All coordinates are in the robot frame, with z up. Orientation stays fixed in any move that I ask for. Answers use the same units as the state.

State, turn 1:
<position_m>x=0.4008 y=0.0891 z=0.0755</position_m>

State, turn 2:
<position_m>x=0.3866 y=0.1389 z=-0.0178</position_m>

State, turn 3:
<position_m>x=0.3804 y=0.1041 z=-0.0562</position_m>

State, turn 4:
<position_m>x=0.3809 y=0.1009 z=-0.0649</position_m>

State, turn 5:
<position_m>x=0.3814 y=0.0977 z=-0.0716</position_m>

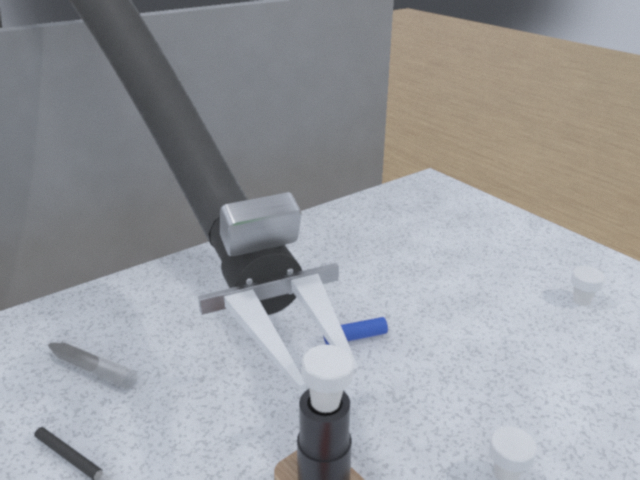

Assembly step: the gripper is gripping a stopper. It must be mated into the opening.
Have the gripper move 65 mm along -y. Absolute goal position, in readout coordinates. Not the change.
x=0.3814 y=0.0327 z=-0.0716

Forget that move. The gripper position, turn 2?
x=0.3866 y=0.1389 z=-0.0178

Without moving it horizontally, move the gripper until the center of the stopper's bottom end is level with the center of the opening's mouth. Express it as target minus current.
x=0.0000 y=0.0000 z=-0.0015
